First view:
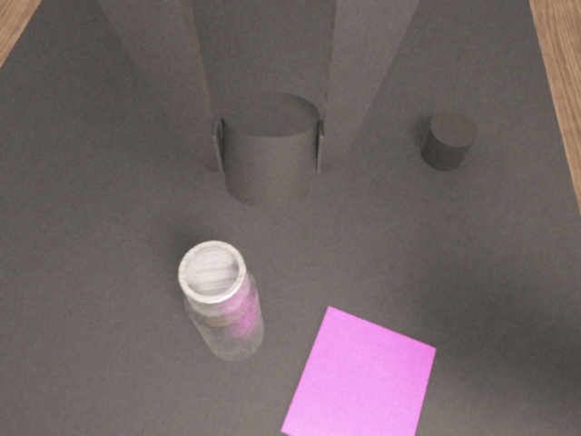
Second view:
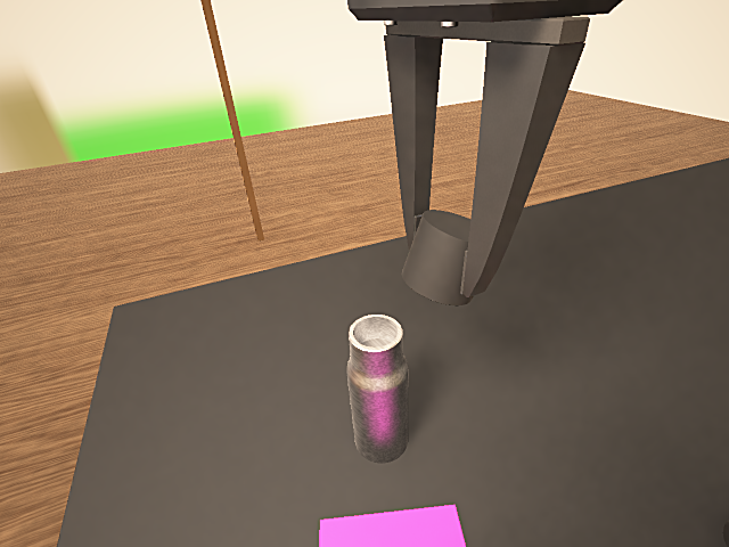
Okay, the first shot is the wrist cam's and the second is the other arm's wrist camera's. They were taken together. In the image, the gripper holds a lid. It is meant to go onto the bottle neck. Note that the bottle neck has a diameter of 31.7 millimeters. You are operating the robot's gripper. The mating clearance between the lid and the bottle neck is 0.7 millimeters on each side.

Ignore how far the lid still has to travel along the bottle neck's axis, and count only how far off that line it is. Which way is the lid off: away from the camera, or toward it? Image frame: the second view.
toward

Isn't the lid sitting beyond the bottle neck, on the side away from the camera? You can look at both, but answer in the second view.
No
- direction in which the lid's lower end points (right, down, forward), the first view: [-0.05, 0.76, 0.65]
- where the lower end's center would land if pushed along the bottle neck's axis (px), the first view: [272, 231]

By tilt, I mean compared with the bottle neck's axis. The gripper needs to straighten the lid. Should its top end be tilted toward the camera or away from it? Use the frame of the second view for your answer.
toward

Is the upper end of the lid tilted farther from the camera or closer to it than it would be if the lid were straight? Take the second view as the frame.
farther
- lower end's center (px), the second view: [436, 284]

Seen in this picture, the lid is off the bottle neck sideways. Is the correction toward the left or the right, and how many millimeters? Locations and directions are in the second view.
Toward the left, 32.4 mm

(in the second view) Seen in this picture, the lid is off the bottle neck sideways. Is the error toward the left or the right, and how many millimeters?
Toward the right, 32.4 mm
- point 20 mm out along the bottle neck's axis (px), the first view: [204, 251]
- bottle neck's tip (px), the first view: [211, 270]

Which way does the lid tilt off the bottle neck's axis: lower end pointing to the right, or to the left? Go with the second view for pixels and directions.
left

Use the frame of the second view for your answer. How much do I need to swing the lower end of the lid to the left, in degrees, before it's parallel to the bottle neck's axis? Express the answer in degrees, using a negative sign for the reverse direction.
-18
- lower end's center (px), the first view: [268, 181]
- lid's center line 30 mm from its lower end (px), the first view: [270, 115]
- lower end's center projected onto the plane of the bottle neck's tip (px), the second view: [433, 348]
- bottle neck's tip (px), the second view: [375, 331]
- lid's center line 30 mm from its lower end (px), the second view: [459, 228]

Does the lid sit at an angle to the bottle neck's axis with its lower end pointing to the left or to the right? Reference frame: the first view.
left

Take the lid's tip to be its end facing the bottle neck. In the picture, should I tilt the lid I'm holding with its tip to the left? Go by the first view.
No
